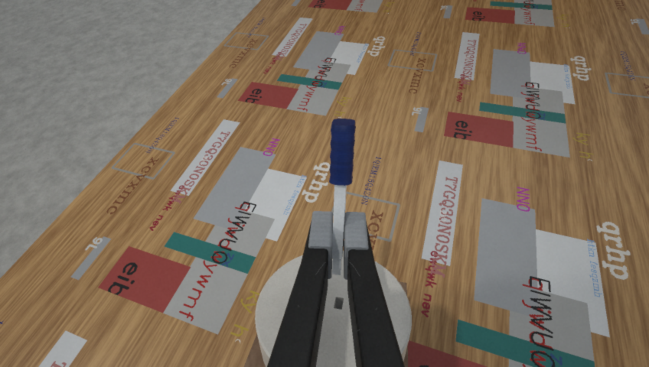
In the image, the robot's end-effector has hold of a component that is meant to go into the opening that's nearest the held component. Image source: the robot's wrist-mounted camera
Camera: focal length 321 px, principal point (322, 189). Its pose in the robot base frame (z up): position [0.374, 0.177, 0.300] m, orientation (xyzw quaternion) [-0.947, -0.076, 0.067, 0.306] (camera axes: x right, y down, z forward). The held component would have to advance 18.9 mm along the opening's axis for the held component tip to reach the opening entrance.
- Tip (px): (336, 270)
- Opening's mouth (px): (338, 303)
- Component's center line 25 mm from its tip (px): (339, 217)
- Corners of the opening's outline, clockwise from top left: (335, 296), (343, 298), (341, 309), (333, 308)
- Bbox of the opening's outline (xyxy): [333, 296, 343, 309]
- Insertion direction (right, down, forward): [0.01, 0.82, 0.57]
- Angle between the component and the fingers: 100°
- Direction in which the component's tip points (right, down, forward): [-0.02, 0.91, 0.42]
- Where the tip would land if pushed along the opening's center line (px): (336, 299)

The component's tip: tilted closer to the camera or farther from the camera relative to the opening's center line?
Closer

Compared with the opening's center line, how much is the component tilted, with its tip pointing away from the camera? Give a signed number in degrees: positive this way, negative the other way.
-10

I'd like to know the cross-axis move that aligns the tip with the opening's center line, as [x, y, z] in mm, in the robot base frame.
[1.3, -1.7, 0.6]

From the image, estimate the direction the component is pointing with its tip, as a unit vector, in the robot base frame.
[0.00, -0.49, -0.87]

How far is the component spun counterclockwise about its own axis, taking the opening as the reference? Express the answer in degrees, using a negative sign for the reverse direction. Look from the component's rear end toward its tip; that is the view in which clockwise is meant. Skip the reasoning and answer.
4

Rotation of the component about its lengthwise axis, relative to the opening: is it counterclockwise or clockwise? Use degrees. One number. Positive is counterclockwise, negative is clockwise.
4

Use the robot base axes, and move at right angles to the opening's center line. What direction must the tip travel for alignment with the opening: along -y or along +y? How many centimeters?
0.2 cm -y

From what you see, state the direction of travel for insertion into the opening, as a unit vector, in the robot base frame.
[0.00, -0.33, -0.94]

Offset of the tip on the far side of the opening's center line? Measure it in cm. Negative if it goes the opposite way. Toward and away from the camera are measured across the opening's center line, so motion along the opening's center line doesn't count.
0.2

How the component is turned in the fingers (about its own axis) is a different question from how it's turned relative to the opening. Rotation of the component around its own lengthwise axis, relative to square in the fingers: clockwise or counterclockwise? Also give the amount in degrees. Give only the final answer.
4° clockwise
